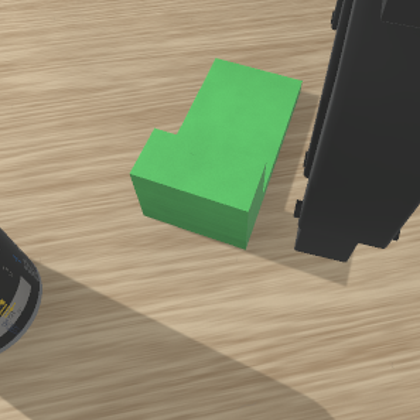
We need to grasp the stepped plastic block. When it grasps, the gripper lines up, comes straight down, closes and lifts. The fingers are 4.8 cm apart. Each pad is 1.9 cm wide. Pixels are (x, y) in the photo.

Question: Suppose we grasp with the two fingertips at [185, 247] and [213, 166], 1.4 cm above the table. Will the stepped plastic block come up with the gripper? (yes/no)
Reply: yes
